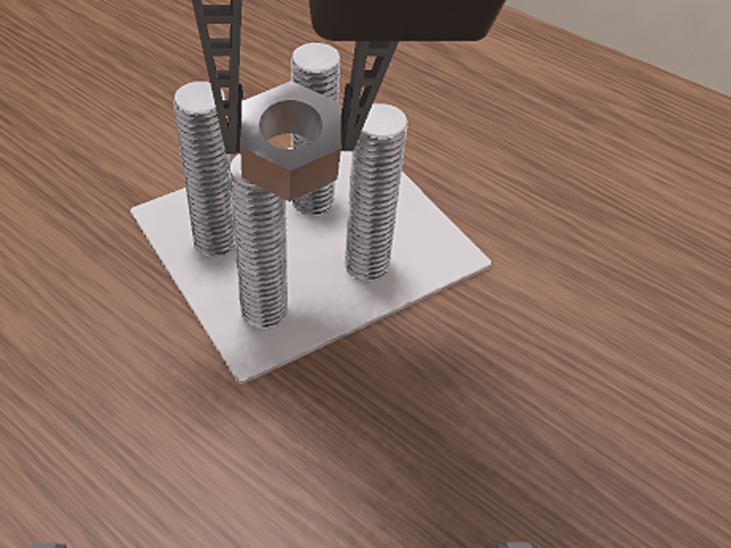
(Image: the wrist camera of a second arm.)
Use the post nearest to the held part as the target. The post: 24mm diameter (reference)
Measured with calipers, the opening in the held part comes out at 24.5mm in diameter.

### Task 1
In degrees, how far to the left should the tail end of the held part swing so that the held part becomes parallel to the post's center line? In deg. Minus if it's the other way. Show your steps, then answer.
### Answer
Bottom at (289, 157)
20 mm back along its center line: (290, 125)
If it were straight, that would be at (289, 117)
The difference has a component of 1.1 px to the right
At about 2.58 px/mm, that's 1.1 / 2.58 = 0.4 mm
Its tail end leans asin(0.4 / 20) = 1° that way, so its bottom points to the left
Answer: 1
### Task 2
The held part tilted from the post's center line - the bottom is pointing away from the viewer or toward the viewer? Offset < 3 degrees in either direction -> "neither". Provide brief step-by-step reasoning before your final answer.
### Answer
If it were straight, the held part would be seen about 49° from end-on
It's seen about 38° from end-on
Its tail end leans 49 - 38 = 11° toward the viewer, so its bottom points away from the viewer
Answer: Away
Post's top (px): (256, 166)
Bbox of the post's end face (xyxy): [230, 149, 282, 184]
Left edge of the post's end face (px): (230, 167)
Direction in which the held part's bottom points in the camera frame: [-0.01, 0.48, 0.88]
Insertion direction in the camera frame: [0.02, 0.65, 0.76]
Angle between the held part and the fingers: 16 degrees
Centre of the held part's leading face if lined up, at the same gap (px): (256, 157)
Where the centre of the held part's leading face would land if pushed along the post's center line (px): (289, 165)
